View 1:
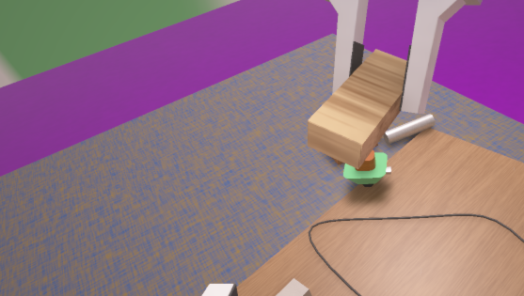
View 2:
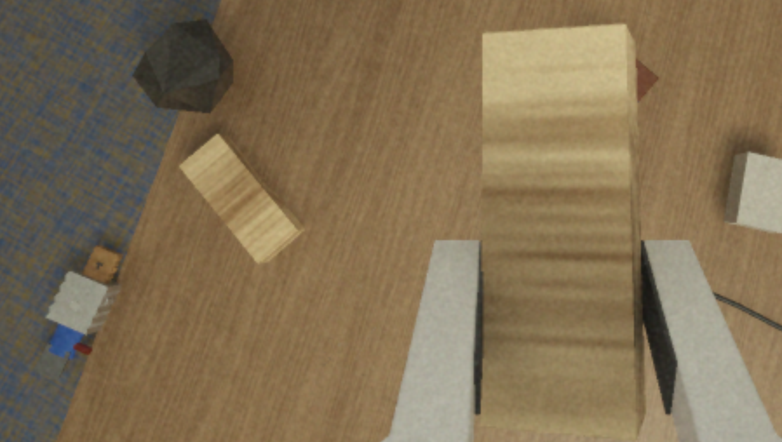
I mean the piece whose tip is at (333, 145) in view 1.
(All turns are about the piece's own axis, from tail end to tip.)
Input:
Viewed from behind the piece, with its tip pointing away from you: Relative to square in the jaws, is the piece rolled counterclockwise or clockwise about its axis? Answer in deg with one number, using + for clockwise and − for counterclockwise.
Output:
-16
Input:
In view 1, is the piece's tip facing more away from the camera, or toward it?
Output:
toward
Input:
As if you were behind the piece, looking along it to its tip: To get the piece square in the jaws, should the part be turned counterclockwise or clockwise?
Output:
clockwise
